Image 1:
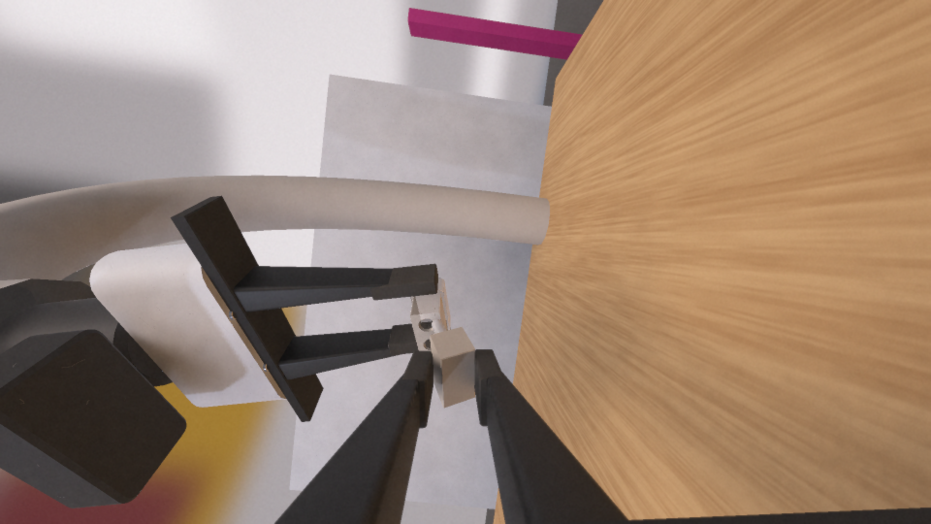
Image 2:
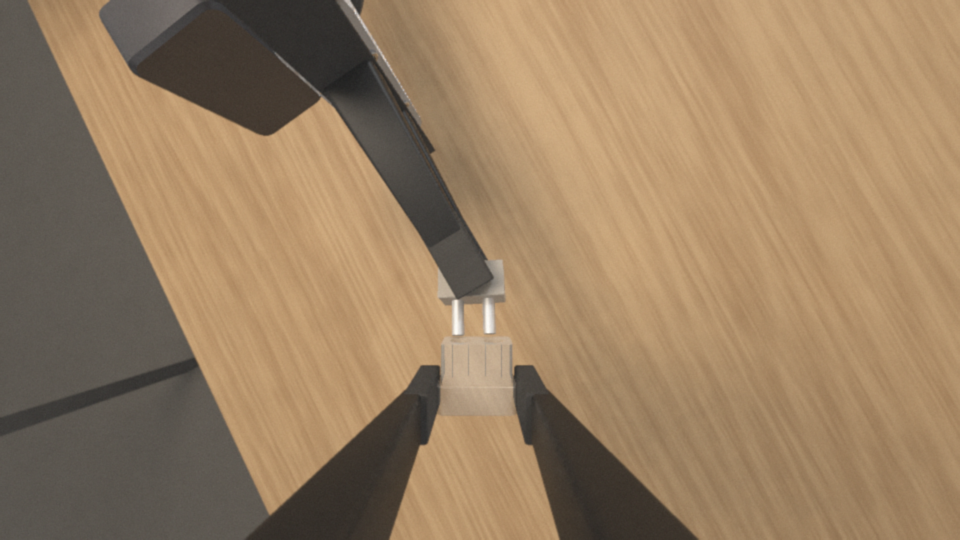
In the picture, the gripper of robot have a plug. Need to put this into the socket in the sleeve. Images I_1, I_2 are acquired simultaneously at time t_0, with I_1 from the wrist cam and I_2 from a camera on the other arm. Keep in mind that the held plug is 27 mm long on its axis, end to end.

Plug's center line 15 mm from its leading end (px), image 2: [472, 295]
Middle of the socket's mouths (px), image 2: [477, 340]
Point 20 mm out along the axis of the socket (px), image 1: [426, 372]
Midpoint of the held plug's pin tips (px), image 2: [473, 334]
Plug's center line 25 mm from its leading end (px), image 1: [457, 376]
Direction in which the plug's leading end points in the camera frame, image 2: [0.03, 0.94, -0.34]
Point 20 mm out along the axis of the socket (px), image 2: [477, 285]

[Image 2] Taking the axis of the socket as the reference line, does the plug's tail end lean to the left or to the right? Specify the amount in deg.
Left, 1°

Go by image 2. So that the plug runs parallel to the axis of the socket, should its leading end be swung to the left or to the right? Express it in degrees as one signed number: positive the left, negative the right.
1
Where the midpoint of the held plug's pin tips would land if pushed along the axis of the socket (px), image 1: [437, 332]

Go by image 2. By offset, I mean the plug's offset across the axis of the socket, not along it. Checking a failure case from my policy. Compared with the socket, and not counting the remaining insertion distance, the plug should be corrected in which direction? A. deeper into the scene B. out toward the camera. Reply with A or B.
B

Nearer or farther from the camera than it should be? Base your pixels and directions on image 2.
farther

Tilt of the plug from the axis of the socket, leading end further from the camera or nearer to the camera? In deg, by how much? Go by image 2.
Nearer, 20°

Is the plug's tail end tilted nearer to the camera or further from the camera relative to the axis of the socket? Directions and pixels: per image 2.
Further
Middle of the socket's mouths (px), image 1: [429, 335]

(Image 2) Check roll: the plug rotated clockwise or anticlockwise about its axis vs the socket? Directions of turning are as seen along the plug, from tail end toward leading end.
Clockwise

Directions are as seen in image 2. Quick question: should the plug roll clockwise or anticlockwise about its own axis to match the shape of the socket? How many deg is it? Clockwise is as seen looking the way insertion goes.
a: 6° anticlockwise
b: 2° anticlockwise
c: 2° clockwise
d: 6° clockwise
a
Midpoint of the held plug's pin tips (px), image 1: [437, 334]
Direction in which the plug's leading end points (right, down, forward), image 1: [-0.37, -0.43, 0.83]
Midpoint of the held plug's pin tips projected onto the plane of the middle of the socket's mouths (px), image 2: [473, 338]

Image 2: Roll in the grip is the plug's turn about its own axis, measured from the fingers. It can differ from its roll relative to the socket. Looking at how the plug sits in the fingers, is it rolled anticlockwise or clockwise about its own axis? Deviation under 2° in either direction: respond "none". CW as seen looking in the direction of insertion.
none
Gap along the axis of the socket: 1 mm

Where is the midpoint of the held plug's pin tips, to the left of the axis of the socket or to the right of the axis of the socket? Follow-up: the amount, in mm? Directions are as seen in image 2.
Left, 1 mm

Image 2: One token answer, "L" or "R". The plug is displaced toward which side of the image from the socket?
L

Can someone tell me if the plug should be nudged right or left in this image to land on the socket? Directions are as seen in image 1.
It should be nudged left.

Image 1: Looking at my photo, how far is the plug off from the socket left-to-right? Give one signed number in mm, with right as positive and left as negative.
+4 mm
